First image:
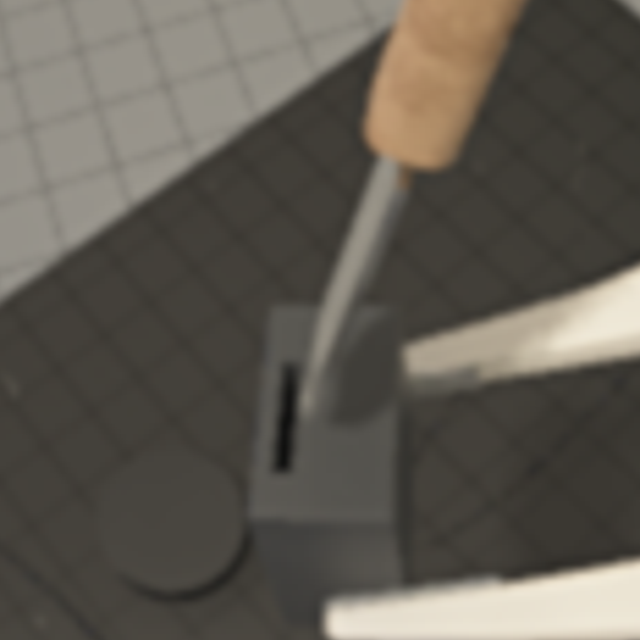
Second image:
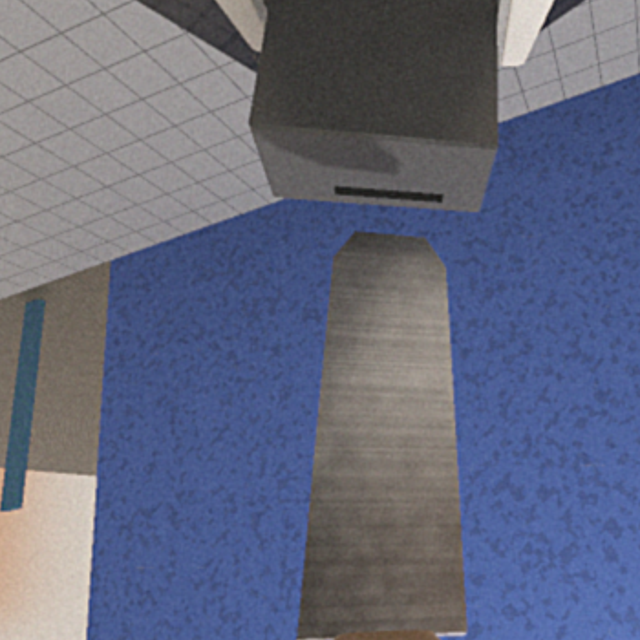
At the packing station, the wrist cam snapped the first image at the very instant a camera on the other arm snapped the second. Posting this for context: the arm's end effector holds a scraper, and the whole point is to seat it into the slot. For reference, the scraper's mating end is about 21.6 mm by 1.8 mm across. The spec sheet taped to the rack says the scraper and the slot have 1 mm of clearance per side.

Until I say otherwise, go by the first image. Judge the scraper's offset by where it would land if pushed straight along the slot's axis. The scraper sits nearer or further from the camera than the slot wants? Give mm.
Nearer, 2 mm.

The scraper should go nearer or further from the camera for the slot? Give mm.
Further, 2 mm.

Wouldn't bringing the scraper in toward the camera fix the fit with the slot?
No

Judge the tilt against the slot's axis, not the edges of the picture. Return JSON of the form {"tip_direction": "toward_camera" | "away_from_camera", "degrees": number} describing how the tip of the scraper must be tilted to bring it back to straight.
{"tip_direction": "toward_camera", "degrees": 7}

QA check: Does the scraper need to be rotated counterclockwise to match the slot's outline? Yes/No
Yes

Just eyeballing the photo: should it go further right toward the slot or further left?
It should go further left.

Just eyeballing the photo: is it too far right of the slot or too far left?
It's too far right.

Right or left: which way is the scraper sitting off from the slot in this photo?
right

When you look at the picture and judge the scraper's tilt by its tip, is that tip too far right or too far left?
The tip is too far left.
